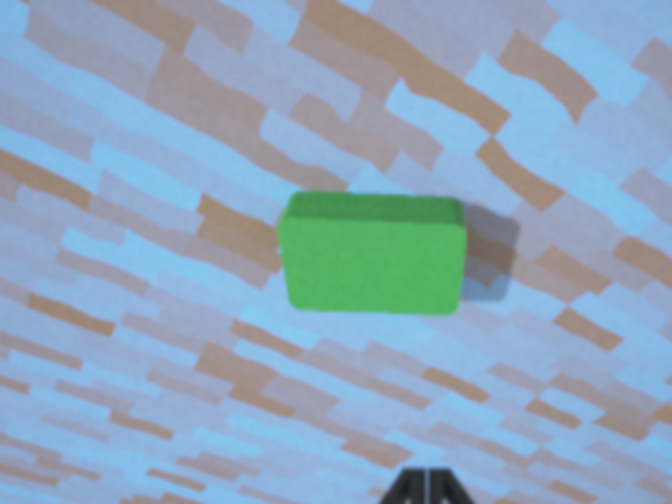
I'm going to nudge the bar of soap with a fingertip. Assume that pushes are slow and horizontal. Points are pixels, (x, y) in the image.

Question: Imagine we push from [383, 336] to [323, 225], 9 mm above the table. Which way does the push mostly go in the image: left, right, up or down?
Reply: up

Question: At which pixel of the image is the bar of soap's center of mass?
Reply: [375, 255]

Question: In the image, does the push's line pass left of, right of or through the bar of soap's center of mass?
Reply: Left of it

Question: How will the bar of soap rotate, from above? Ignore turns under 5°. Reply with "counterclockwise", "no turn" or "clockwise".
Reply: clockwise
